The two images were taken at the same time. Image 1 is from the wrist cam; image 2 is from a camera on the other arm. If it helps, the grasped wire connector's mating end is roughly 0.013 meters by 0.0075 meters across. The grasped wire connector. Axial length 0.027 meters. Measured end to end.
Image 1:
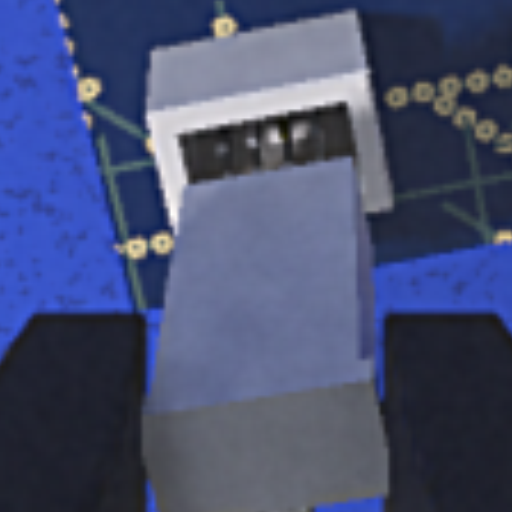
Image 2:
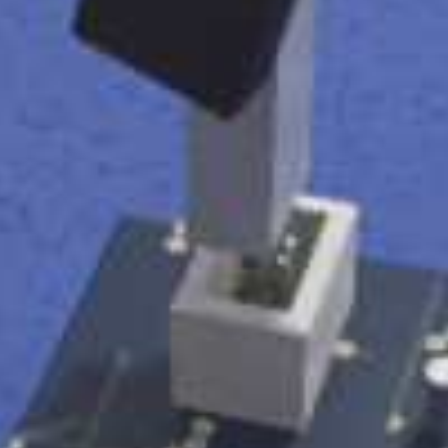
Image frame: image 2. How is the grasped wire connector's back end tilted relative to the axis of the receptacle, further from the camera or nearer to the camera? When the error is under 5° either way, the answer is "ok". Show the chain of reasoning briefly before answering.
Tip at [247, 210]
10 mm back along its center line: [250, 115]
If it were straight, that would be at [248, 120]
The difference has a component of 4.6 px further from the camera
At about 7.52 px/mm, that's 4.6 / 7.52 = 0.6 mm
Its back end leans asin(0.6 / 10) = 3° that way, so its tip points nearer to the camera
Final answer: ok

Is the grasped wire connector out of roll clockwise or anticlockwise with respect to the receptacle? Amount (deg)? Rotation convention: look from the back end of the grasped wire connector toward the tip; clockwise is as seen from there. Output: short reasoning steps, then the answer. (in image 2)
Across its tip, its midline runs from [205, 202] to [289, 217]
Matched to the receptacle, that would run from [205, 202] to [289, 218]
So it's rolled about 1° anticlockwise
Final answer: anticlockwise, 1°

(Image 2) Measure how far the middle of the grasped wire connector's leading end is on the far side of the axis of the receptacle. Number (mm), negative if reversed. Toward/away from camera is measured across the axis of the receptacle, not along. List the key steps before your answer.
Image 2: tip at [247, 210], receptacle at [265, 253]
Image 1: tip at [277, 213], receptacle at [271, 163]
Let g be the gap along the axis, d the offset away from image 2's camera, and s the offset to the right in image 2
s ≈ -1.7 mm
In image 2 it looks 3.7 mm out along the axis: 0.74 g + 0.67 d = 3.7
In image 1 it looks 0.2 mm across the axis (right is positive): -0.92 d - 0.39 s = 0.2
Solving: g = 4.5 mm, d = 0.5 mm
Final answer: +0.5

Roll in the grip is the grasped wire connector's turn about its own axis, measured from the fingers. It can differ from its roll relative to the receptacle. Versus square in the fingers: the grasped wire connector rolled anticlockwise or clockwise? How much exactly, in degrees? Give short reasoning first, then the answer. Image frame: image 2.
Across its tip, its midline runs from [205, 202] to [289, 217]
Square in the fingers, that would run from [208, 197] to [286, 222]
So it's rolled about 12° anticlockwise
Final answer: anticlockwise, 12°
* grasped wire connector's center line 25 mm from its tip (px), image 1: [266, 431]
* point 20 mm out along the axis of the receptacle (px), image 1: [281, 311]
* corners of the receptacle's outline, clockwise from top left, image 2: [242, 196], [330, 212], [290, 313], [199, 294]
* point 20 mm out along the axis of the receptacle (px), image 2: [269, 72]
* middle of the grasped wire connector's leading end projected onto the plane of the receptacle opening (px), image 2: [246, 249]
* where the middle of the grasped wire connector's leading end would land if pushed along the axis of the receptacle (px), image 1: [275, 183]

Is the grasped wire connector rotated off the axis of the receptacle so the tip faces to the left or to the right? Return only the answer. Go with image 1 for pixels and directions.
right

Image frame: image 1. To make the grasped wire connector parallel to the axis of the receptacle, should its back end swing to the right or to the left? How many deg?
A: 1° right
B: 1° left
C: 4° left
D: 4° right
D
